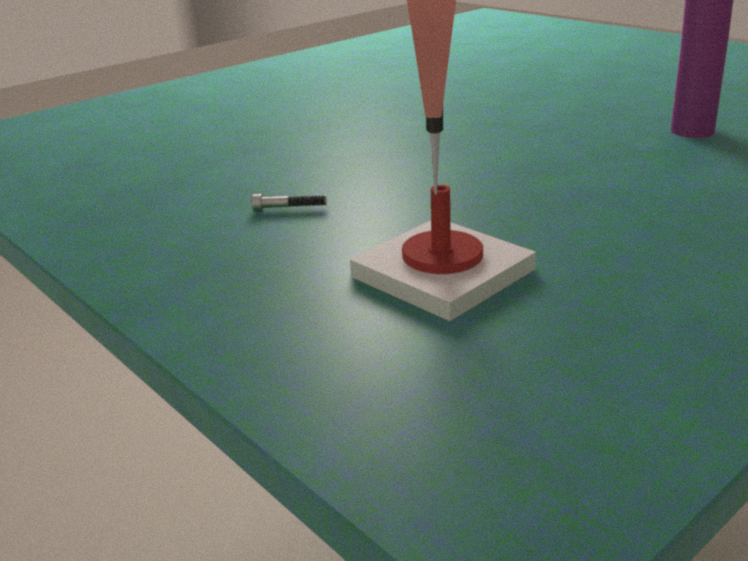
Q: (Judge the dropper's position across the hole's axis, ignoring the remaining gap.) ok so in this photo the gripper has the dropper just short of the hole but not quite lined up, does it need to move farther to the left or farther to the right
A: farther to the right
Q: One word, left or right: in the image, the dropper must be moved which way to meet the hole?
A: right
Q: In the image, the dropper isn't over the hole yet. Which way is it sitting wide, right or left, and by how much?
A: Left, 3.3 mm
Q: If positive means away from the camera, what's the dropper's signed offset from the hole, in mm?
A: -13.0 mm
